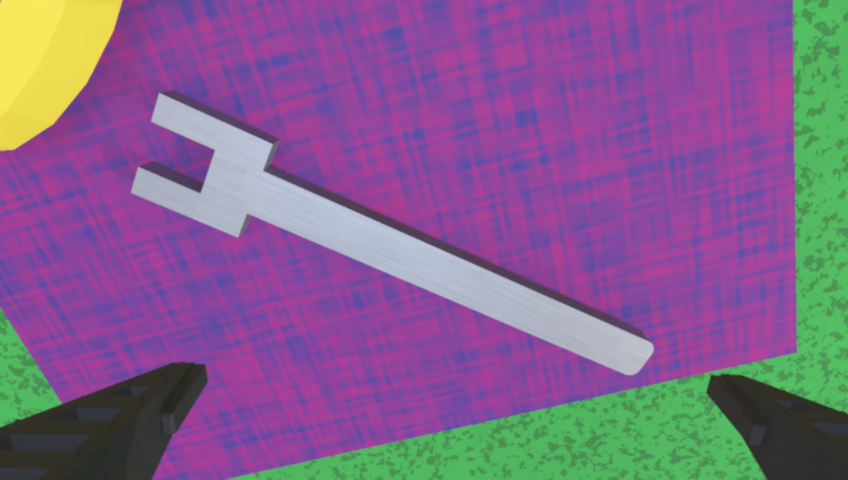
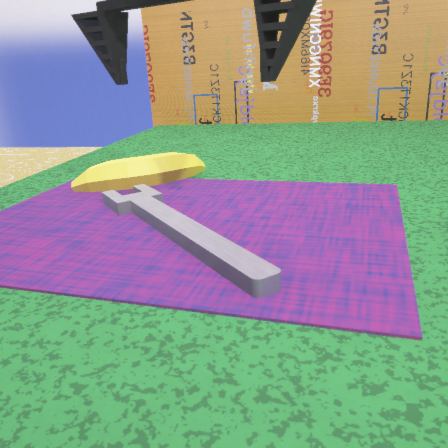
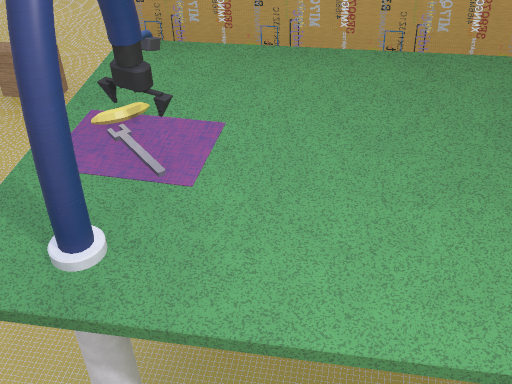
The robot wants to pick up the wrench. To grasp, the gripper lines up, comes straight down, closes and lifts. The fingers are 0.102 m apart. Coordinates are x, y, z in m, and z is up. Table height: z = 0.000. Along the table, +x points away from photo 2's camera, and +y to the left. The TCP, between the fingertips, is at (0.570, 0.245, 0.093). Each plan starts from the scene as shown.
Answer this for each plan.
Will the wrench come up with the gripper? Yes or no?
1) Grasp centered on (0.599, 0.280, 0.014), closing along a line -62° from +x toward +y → No
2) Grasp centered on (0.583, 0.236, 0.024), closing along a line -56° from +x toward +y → No
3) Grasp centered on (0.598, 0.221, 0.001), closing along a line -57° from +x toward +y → No
